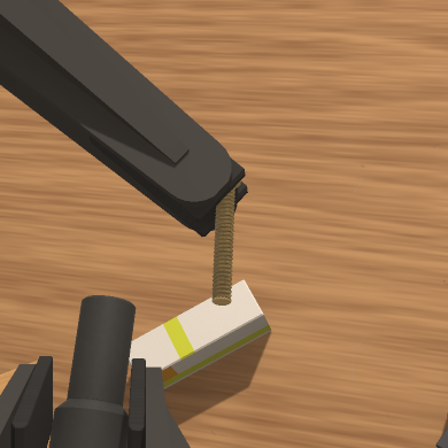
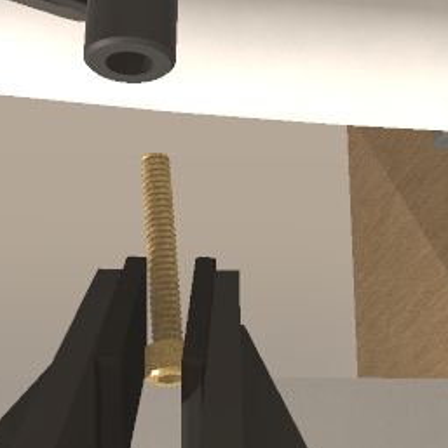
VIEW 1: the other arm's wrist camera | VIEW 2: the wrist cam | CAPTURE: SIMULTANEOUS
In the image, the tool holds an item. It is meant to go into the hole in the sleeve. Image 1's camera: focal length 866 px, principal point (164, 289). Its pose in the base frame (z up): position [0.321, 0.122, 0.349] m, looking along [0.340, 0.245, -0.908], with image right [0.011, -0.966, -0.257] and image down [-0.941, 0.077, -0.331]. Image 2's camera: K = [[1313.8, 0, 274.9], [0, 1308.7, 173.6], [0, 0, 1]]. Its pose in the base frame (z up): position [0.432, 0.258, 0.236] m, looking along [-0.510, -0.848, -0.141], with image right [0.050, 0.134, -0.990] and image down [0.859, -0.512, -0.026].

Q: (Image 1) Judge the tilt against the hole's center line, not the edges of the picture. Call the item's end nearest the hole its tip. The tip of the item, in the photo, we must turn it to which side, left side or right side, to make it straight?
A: left
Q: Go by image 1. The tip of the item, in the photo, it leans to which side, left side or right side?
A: right
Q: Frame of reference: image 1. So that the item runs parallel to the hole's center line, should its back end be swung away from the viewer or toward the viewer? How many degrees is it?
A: 7° toward
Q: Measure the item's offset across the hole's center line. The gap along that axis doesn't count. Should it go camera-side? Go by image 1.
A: No.
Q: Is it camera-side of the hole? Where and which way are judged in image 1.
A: Yes.
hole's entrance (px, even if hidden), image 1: (109, 302)
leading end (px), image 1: (221, 302)
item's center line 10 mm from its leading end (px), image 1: (223, 241)
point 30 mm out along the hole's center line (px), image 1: (134, 121)
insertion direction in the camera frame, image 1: [-0.12, 0.95, -0.27]
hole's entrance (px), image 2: (129, 63)
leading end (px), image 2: (155, 159)
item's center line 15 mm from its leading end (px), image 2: (164, 296)
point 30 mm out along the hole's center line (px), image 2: (111, 392)
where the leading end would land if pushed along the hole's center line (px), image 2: (155, 143)
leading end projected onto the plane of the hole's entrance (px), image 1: (220, 313)
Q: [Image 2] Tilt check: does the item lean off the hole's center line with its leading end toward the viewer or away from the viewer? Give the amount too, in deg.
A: 5° away
